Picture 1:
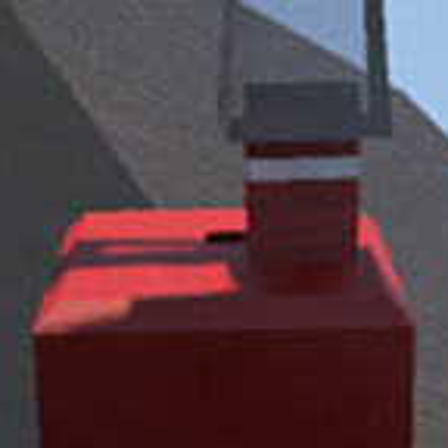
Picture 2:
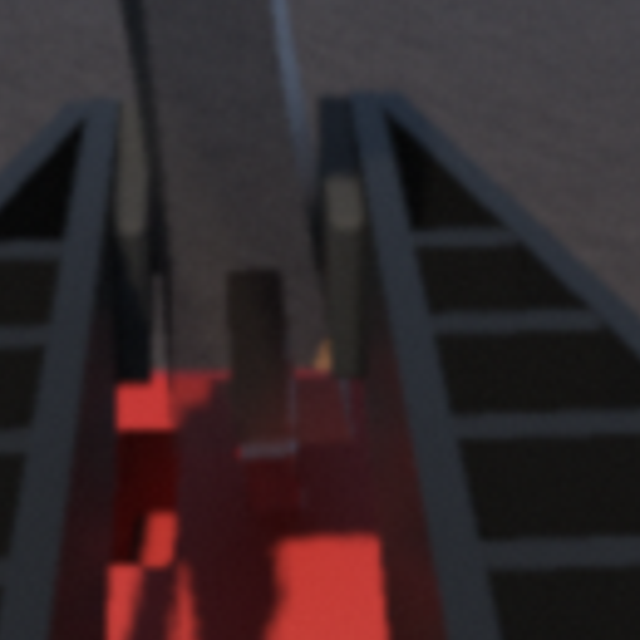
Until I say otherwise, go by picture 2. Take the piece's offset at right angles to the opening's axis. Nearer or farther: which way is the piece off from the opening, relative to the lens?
Farther
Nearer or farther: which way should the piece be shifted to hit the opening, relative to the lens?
Nearer
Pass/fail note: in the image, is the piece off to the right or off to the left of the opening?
Off to the right
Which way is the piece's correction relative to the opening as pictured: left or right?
Left
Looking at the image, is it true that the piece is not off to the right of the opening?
No
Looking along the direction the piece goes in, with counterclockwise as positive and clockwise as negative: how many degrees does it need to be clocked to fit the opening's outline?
-5°
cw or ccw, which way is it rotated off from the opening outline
ccw
